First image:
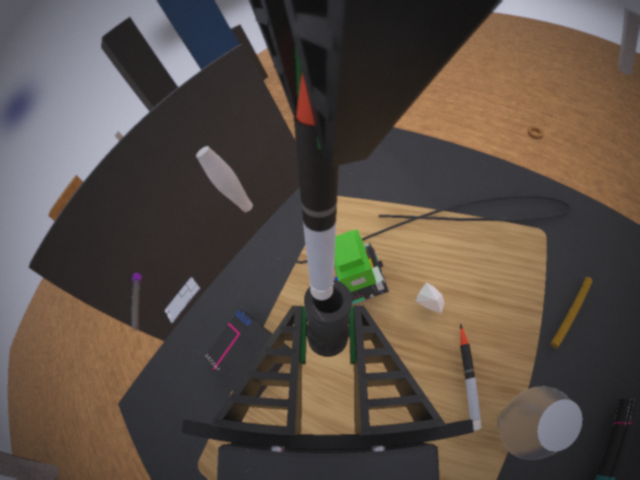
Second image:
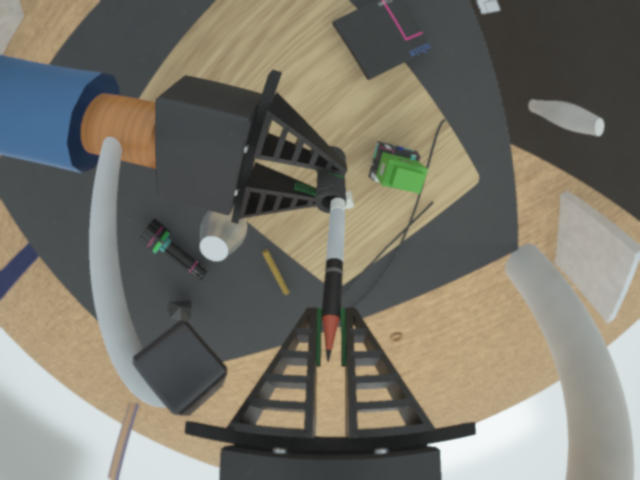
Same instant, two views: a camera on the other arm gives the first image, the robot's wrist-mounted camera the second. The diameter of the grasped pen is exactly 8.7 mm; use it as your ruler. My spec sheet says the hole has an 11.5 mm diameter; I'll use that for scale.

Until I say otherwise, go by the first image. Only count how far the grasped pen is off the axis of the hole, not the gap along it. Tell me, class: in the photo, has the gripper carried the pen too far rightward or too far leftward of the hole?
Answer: It has carried it too far leftward.
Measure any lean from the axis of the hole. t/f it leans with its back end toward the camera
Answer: true
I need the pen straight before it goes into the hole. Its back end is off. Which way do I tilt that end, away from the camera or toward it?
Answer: Away from the camera.
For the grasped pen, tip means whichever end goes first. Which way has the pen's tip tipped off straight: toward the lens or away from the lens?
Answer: Away from the lens, by 4°.
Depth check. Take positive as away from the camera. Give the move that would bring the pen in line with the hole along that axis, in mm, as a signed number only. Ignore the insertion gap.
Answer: -3.7
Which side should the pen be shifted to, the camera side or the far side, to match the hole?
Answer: The camera side, 3.7 mm.
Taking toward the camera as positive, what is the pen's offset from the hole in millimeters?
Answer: -3.7 mm
